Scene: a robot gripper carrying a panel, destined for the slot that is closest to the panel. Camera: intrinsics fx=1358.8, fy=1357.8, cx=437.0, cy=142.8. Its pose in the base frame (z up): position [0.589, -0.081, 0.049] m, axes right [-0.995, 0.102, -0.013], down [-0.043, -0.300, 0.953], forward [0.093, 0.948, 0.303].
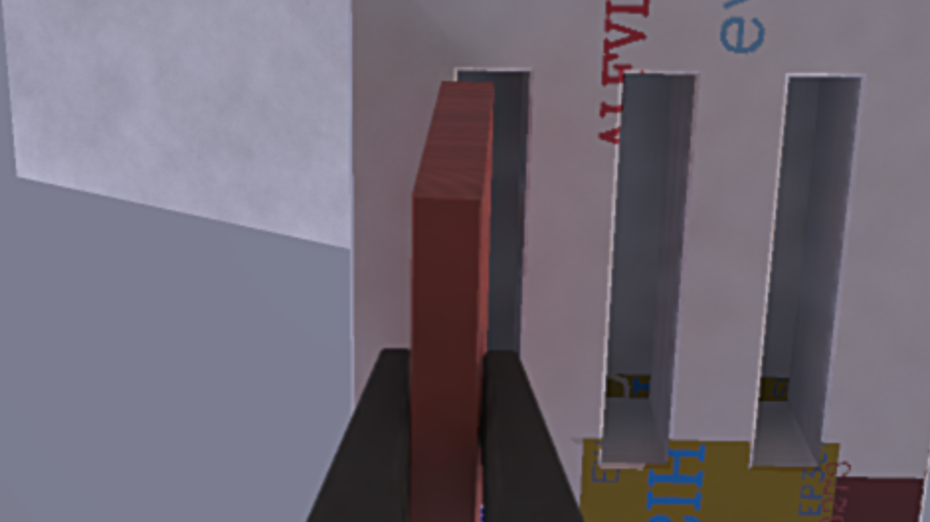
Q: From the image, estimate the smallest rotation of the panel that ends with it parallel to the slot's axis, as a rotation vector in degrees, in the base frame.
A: [-2, 0, -3]

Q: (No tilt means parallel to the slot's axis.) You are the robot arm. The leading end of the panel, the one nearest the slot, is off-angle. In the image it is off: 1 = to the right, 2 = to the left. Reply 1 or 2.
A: 1

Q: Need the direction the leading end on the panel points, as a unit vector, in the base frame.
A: [0.04, 1.00, 0.04]

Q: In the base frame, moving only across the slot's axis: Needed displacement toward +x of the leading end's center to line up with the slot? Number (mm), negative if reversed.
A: -3.0

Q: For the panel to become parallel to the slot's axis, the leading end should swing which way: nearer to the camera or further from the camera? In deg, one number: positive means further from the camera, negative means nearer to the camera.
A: -2

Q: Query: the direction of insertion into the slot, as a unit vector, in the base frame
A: [0.09, 1.00, 0.00]

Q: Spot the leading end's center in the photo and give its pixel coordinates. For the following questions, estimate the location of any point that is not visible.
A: (463, 278)

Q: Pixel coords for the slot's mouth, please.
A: (488, 276)

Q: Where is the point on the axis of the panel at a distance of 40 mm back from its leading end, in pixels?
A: (444, 438)

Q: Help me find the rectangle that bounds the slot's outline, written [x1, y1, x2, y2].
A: [450, 71, 530, 462]

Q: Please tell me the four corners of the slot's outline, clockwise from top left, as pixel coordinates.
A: (457, 71), (530, 72), (516, 462), (450, 461)

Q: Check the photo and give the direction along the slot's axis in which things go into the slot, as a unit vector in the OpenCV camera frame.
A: [0.02, -0.30, 0.95]

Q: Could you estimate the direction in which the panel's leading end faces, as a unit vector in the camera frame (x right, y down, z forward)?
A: [0.06, -0.26, 0.96]

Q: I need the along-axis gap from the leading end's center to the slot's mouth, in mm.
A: 1.2 mm

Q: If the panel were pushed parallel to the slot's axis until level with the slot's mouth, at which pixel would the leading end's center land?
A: (463, 275)
